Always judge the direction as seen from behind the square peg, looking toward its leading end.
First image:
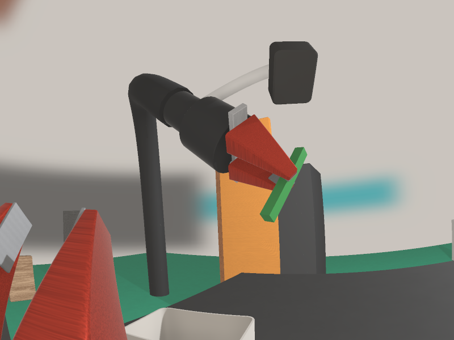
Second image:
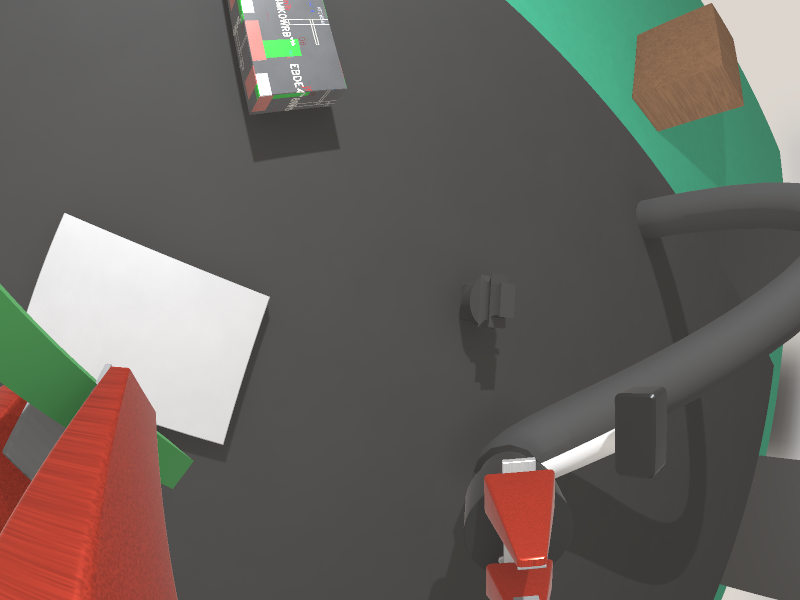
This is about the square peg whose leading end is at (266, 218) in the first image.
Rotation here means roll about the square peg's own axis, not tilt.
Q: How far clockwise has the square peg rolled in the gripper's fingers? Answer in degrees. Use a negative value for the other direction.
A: 30.4
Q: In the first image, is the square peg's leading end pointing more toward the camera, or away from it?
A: Toward
